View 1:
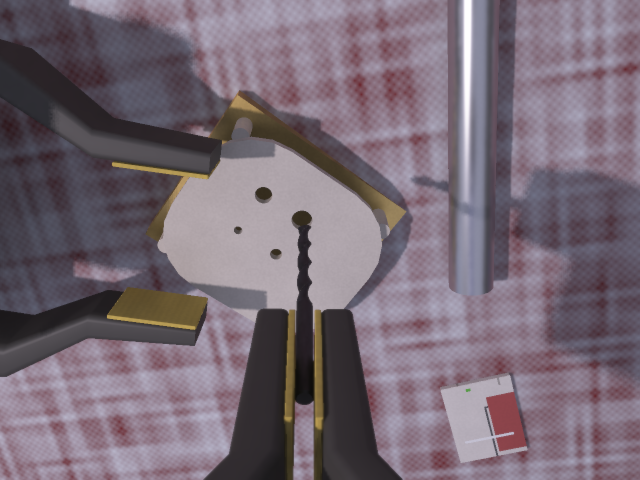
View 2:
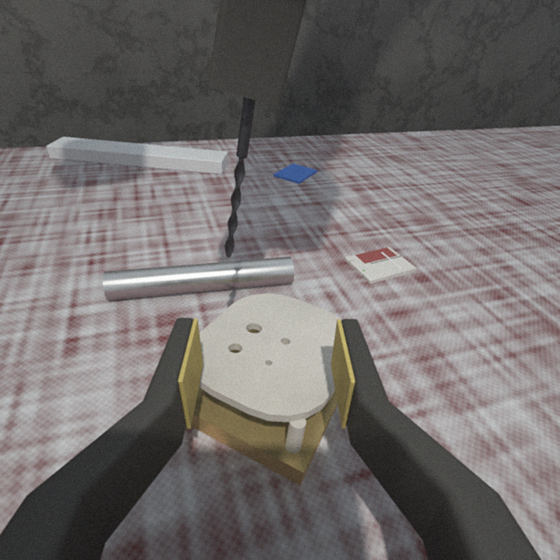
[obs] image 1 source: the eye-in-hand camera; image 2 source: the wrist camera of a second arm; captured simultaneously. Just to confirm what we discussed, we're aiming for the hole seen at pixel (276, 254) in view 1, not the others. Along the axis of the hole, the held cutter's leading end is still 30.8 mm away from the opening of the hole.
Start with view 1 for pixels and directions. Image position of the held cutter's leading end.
(304, 227)
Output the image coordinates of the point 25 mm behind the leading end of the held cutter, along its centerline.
(304, 283)
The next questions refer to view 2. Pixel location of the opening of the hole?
(285, 341)
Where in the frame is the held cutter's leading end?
(228, 255)
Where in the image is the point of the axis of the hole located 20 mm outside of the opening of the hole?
(292, 296)
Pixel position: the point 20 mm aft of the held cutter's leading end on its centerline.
(235, 198)
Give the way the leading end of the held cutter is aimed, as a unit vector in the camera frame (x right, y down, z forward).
[-0.18, 0.84, 0.50]
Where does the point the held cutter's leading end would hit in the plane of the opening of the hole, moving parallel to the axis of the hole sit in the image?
(225, 326)
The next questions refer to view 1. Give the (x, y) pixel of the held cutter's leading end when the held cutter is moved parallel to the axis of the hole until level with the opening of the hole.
(305, 184)
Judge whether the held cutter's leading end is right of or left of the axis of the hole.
right
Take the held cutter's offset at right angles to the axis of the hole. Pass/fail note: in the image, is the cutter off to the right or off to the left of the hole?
Off to the right
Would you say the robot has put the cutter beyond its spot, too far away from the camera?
No
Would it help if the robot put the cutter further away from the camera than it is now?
Yes
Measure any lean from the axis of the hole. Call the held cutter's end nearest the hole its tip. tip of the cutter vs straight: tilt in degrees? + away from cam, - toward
-5°
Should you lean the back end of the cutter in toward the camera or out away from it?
toward
